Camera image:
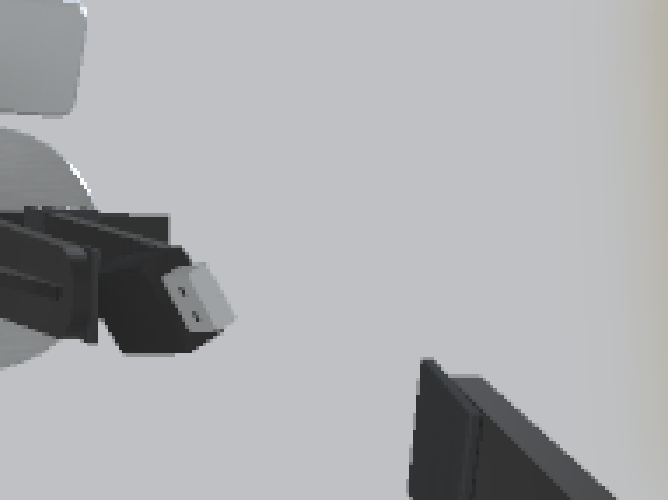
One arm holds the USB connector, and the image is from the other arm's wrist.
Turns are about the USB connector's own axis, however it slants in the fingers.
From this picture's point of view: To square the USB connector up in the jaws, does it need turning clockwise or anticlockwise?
Clockwise
